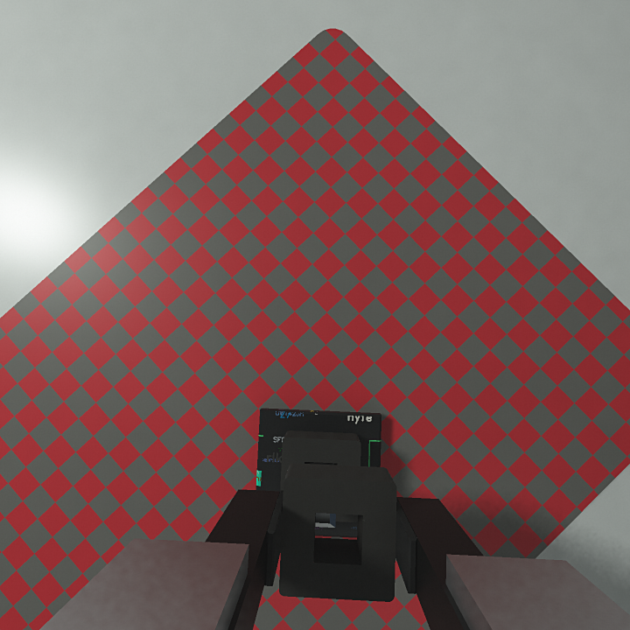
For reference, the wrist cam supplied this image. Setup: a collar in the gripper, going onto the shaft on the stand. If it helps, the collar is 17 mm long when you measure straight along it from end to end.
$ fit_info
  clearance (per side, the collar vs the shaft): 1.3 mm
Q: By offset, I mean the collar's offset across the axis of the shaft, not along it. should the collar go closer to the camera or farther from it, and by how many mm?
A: closer to the camera, 1.2 mm
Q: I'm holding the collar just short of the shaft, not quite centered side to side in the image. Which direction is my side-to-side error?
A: Rightward.
